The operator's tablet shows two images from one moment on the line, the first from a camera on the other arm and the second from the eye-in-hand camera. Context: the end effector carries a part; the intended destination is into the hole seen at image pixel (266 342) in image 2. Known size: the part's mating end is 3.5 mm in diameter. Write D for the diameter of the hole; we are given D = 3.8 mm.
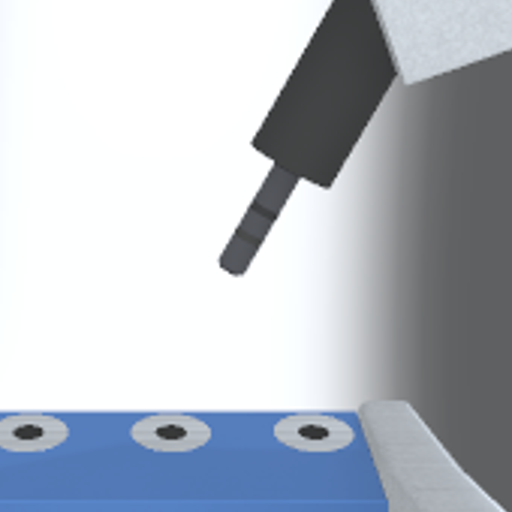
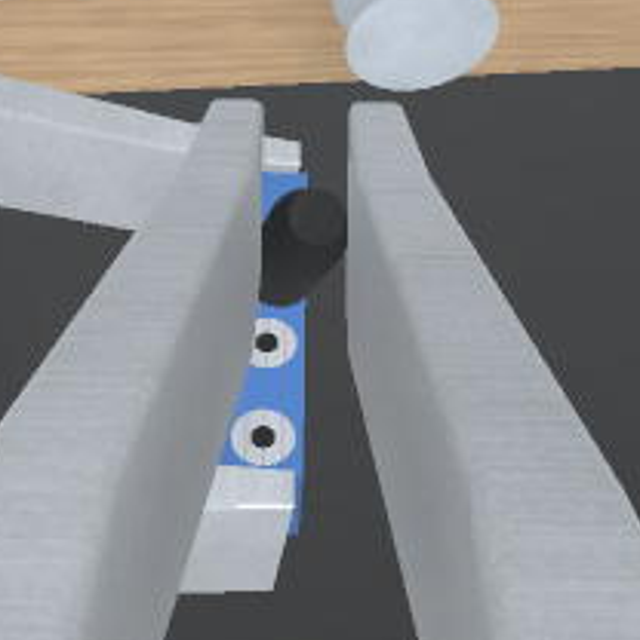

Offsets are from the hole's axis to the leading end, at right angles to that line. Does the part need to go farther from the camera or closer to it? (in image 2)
Farther from the camera, by 6 mm.
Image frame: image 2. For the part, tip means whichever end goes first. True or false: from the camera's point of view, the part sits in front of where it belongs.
True
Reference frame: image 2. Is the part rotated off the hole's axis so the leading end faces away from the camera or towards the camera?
away
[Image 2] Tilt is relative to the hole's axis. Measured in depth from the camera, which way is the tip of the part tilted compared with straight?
Away from the camera
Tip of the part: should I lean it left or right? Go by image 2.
Right.
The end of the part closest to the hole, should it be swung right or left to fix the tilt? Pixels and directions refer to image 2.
It should be swung right.
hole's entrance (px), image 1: (171, 432)
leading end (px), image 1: (228, 271)
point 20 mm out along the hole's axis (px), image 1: (173, 278)
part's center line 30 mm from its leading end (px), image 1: (361, 43)
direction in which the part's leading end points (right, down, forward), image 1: [-0.48, 0.86, 0.17]
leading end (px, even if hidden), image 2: (266, 287)
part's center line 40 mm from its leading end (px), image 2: (309, 228)
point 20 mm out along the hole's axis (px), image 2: (271, 259)
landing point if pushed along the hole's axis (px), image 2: (262, 376)
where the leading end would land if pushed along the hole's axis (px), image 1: (224, 434)
